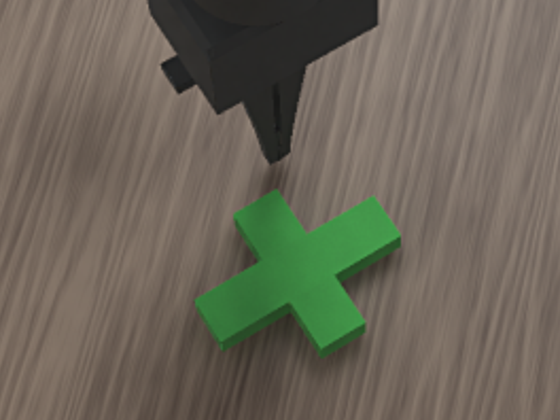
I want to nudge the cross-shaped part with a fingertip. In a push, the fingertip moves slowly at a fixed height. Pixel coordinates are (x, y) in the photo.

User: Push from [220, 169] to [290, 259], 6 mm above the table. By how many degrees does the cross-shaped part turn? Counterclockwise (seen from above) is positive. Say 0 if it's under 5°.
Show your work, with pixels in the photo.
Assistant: In the photo, it goes mostly down.
The center of mass is at [298, 272].
The push's line passes through the center of mass.
Pushing down, through the center of mass, slides it with almost no turn.
Answer: 0
